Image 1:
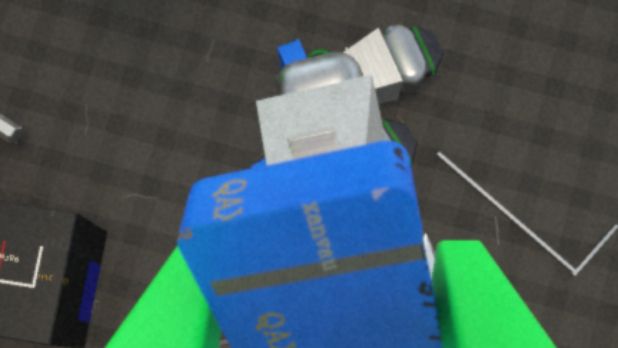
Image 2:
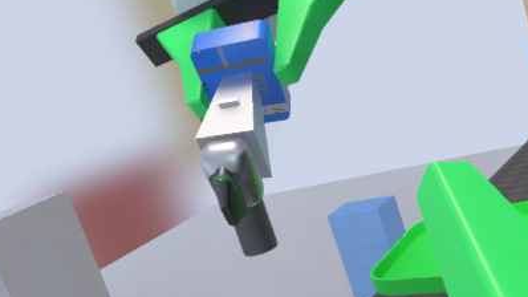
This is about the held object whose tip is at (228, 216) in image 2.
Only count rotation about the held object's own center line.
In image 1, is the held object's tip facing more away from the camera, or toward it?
away
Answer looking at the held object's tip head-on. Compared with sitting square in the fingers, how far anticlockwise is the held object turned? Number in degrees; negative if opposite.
-14
